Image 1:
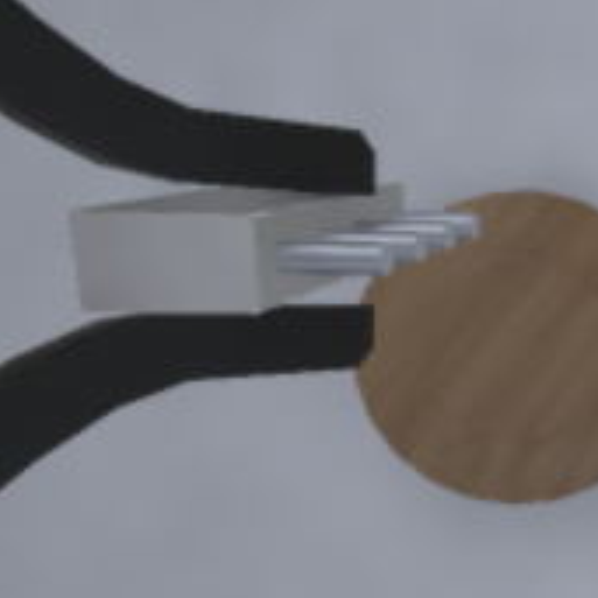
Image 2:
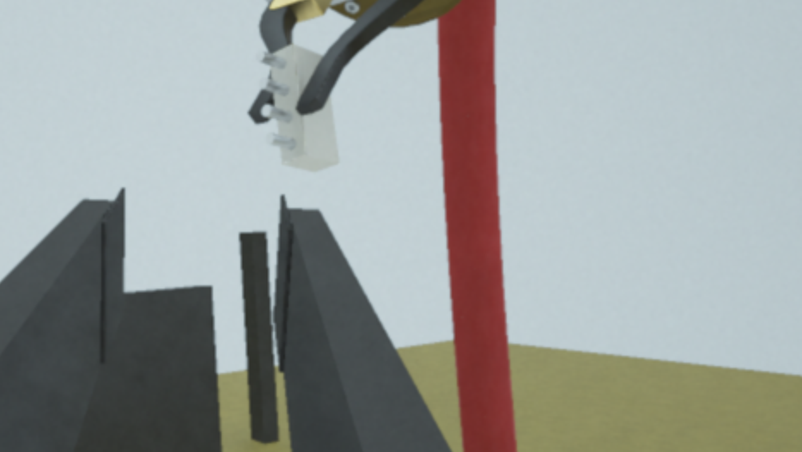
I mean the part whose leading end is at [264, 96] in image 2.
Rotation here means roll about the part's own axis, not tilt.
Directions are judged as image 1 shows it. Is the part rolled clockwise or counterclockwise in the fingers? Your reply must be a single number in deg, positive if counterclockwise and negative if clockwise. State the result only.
10

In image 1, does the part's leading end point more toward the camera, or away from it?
Toward

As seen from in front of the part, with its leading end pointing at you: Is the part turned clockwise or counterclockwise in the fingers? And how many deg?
10° counterclockwise

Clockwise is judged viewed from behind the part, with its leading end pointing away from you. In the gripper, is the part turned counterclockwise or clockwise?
Clockwise

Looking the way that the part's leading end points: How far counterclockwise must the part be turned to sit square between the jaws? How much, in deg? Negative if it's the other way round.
10
